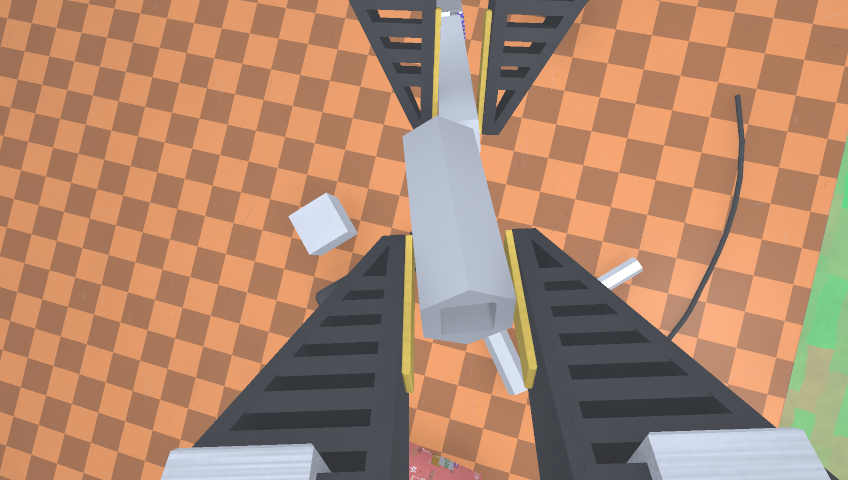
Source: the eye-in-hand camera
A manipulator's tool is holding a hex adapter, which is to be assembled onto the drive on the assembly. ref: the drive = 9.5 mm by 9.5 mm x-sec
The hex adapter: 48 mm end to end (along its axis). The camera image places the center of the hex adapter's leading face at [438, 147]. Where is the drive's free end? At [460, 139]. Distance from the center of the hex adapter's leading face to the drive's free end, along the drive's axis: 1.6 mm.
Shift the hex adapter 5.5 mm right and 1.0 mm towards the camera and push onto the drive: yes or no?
No. Tilt the hex adapter's tail end 5 degrees left and 9 degrees towards the camera, pivoting on its leading end. Turn it 4 degrees counterclockwise, as seen from its tail end. Then make that move, and push it straight on.

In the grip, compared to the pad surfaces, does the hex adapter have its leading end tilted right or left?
Left
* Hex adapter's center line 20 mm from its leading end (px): [448, 206]
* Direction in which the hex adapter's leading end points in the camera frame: [-0.10, -0.77, 0.63]
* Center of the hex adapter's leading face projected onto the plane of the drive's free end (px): [438, 144]
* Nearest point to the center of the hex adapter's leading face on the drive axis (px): [460, 142]
